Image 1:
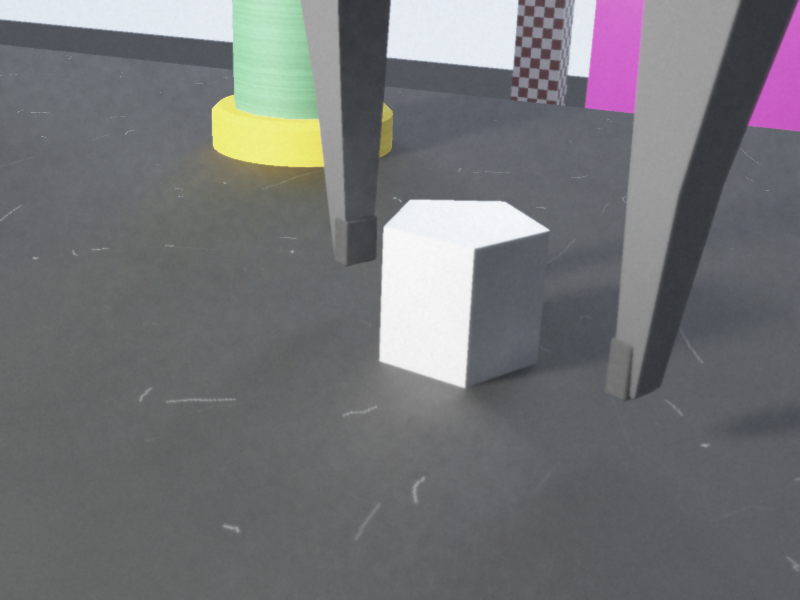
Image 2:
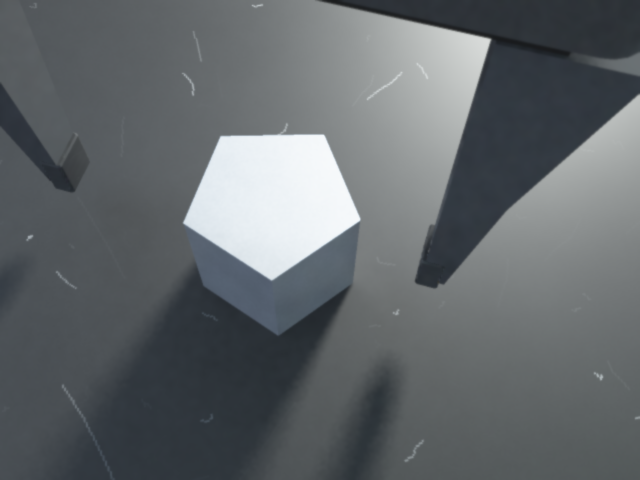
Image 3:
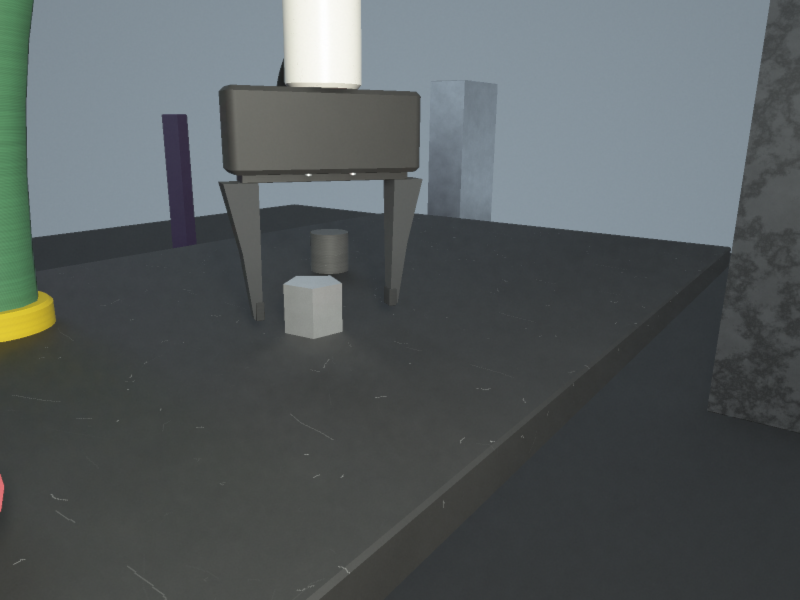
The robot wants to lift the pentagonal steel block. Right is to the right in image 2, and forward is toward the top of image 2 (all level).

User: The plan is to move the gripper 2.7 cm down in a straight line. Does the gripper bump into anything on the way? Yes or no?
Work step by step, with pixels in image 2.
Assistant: Path of the gripper's tip: (246, 219) to (252, 259)
Height above the table: 1.5 cm to -1.2 cm
After 1.6 cm, a finger hits the table at (72, 214).
Answer: Yes
